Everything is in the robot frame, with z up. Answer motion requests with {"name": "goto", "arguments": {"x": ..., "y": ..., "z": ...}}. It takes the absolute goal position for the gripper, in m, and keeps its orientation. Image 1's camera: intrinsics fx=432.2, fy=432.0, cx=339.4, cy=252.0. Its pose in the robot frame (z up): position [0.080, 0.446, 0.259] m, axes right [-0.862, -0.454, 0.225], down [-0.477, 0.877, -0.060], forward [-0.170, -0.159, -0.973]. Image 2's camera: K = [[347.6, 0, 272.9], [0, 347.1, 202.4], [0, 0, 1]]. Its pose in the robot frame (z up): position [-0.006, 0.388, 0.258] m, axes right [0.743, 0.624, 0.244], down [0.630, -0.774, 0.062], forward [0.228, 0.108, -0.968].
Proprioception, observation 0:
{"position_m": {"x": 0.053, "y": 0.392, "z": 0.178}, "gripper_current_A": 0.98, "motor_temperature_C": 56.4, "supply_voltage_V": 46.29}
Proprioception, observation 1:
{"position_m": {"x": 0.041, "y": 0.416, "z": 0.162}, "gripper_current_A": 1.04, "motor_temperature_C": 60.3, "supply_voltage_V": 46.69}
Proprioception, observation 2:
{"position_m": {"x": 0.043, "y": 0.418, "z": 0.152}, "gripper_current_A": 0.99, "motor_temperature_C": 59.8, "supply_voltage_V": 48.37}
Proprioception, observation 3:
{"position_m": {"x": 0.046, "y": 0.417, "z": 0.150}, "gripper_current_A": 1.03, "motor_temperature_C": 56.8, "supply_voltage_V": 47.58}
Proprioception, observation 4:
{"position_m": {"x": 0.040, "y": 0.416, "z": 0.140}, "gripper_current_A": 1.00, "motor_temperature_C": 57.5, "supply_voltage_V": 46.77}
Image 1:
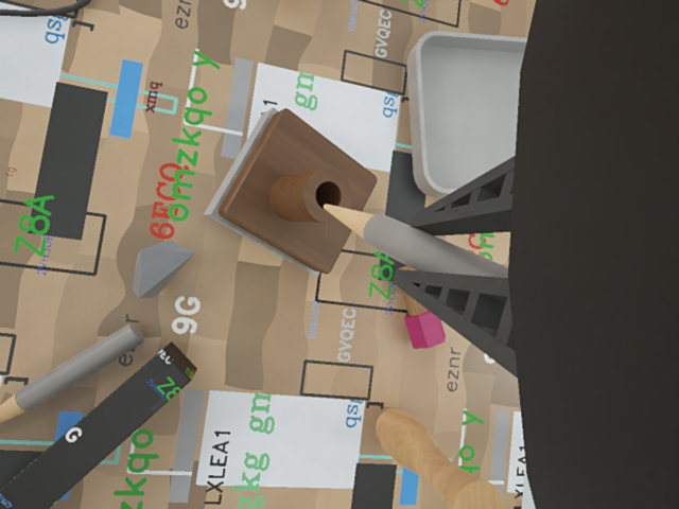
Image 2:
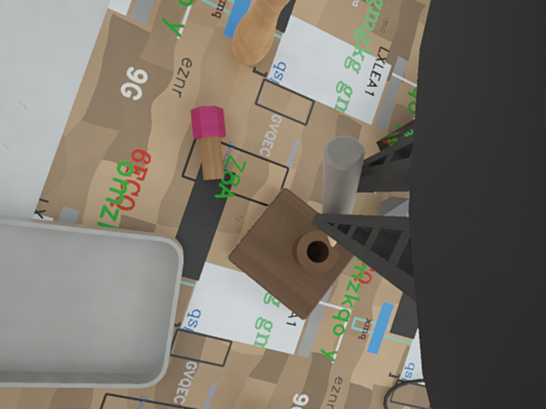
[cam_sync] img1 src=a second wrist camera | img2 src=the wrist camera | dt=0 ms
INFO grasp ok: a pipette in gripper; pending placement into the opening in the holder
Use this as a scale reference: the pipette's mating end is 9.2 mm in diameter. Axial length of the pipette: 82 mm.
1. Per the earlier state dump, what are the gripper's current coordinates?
{"x": 0.040, "y": 0.416, "z": 0.140}

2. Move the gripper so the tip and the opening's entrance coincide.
{"name": "goto", "arguments": {"x": 0.040, "y": 0.410, "z": 0.131}}

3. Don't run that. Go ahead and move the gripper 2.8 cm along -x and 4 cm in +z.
{"name": "goto", "arguments": {"x": 0.012, "y": 0.416, "z": 0.180}}
